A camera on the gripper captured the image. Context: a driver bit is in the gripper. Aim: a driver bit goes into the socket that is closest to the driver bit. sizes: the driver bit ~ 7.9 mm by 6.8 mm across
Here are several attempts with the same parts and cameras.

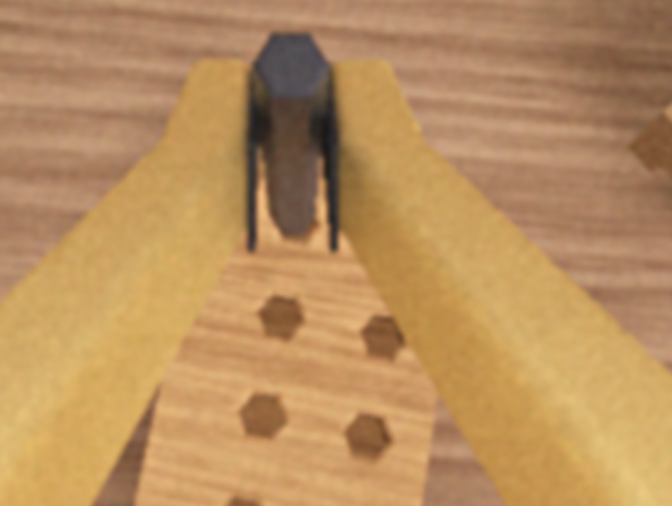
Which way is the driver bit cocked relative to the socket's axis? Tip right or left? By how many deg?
0 degrees

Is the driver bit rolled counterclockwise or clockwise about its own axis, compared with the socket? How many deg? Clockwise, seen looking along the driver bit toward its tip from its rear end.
Counterclockwise, 11 degrees

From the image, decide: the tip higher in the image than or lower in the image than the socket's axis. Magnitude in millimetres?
Lower, 4.1 mm

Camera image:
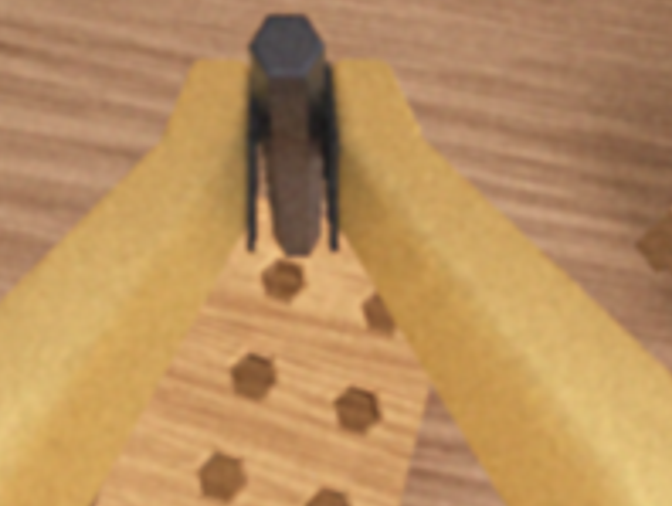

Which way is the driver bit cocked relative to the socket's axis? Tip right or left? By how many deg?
Right, 1 degree

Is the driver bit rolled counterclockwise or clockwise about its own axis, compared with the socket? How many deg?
Counterclockwise, 17 degrees

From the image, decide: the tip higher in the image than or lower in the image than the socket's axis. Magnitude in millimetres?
Higher, 1.6 mm

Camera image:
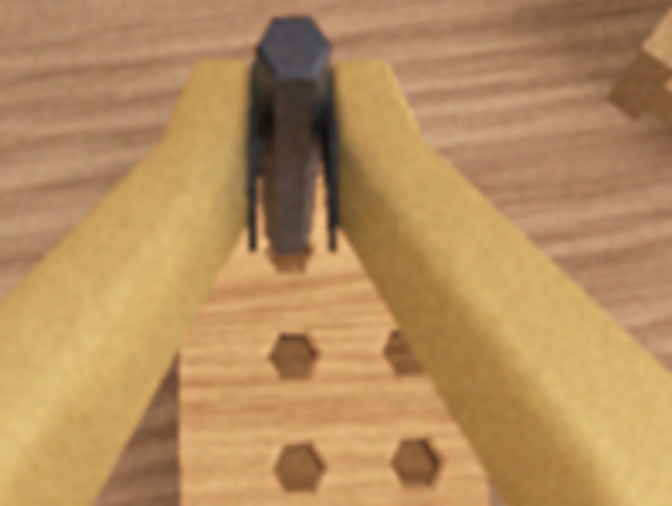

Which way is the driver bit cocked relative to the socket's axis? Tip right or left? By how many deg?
0 degrees

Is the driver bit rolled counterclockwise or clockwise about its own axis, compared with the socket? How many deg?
0 degrees

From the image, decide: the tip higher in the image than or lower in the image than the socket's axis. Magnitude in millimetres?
0.0 mm

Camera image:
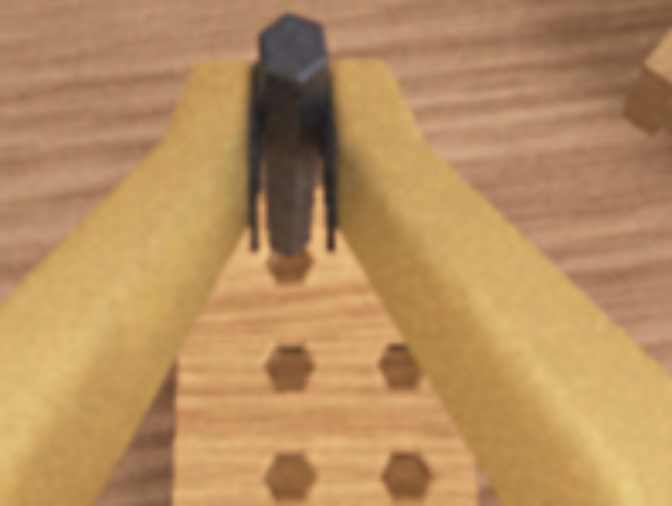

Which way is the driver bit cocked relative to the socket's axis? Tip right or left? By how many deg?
Left, 5 degrees

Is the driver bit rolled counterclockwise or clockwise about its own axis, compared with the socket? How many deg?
Clockwise, 20 degrees

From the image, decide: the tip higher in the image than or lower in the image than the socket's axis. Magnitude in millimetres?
Higher, 1.1 mm

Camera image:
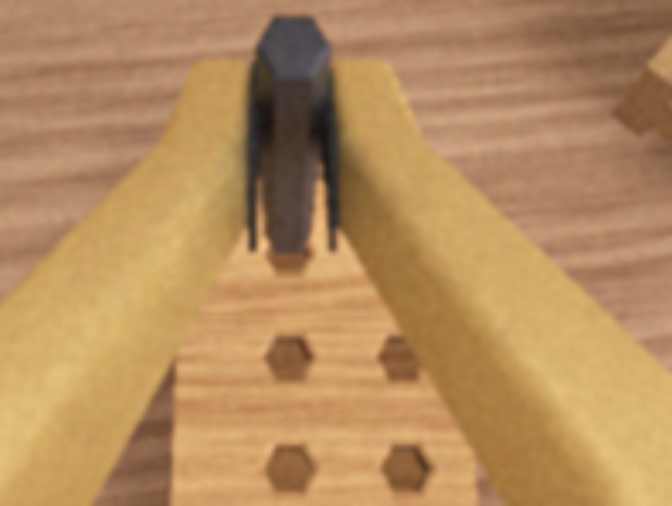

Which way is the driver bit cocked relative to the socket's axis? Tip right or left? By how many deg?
0 degrees

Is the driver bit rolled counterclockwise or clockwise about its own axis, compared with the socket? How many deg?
0 degrees

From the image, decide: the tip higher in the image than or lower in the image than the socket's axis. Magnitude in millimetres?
0.0 mm

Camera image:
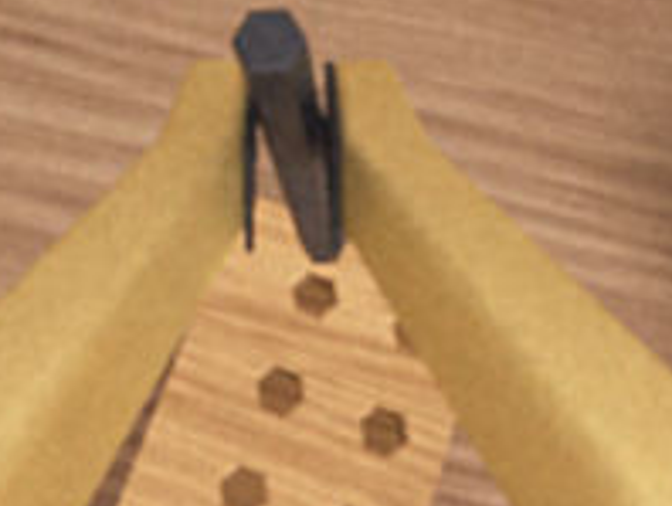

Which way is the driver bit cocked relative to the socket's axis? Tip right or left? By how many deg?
Right, 6 degrees

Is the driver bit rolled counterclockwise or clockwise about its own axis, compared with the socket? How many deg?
Counterclockwise, 21 degrees

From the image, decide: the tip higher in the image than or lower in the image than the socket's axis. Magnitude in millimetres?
Higher, 3.5 mm
